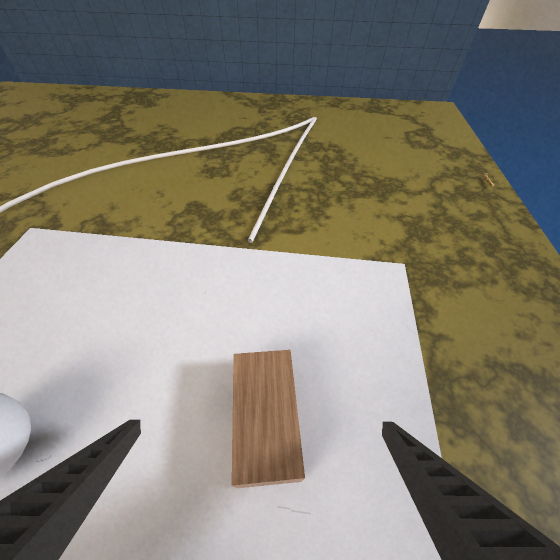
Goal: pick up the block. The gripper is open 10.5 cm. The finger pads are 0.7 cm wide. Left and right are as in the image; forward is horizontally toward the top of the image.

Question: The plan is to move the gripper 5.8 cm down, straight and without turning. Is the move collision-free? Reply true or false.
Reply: false
